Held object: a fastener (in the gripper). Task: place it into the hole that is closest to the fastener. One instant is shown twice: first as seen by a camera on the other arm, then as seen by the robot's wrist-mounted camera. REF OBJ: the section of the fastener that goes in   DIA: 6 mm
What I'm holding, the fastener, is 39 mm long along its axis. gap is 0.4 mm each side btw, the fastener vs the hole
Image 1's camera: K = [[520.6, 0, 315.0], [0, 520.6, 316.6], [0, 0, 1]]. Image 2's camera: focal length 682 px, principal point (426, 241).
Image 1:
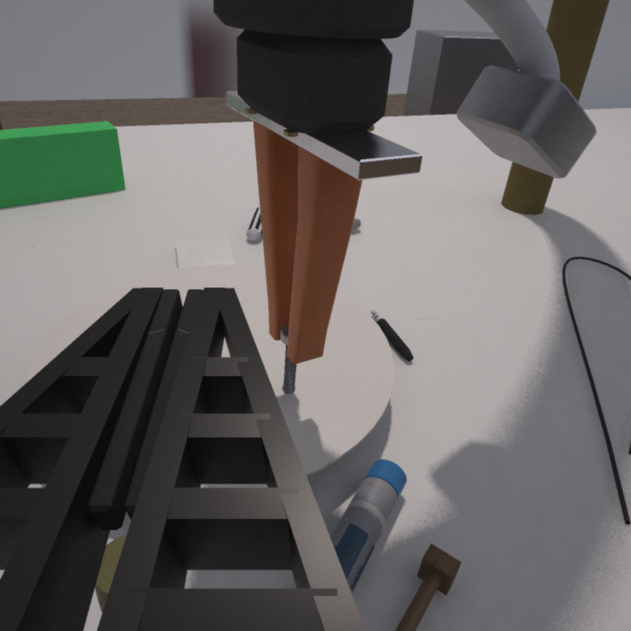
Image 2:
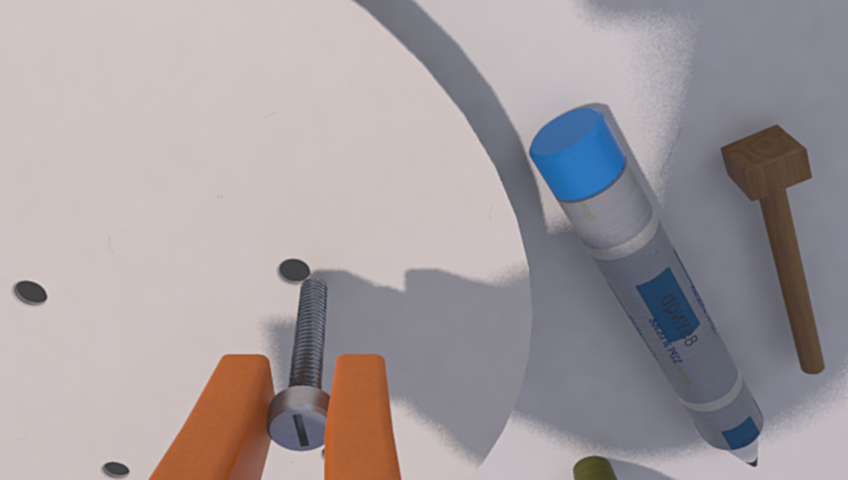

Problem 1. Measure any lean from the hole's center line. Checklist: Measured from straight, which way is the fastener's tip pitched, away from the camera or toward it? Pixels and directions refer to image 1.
The tip is pitched 3.3° away from the camera.

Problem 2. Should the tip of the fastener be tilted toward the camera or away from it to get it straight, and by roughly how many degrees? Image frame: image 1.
Toward the camera, 3.3°

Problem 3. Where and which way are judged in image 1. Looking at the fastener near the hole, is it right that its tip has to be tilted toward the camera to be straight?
Yes

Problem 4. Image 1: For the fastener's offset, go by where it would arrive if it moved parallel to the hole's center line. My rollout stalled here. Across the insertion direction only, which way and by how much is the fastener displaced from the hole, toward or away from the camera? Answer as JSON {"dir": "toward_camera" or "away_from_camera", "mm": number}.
{"dir": "toward_camera", "mm": 4.9}
